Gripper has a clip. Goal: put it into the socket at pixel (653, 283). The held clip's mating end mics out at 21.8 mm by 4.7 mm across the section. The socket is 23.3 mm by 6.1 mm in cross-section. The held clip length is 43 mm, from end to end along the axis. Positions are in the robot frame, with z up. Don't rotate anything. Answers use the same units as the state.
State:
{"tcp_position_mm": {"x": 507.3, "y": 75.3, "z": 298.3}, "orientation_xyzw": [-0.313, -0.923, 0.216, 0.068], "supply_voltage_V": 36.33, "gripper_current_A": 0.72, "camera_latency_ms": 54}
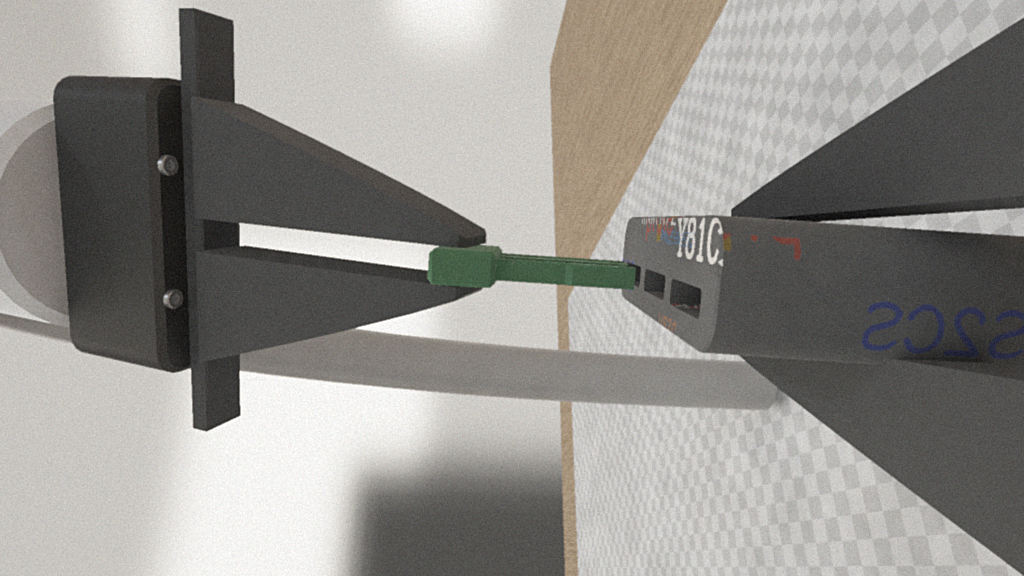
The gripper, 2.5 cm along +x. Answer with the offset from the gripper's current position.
{"x": 25.0, "y": 0.0, "z": 0.0}
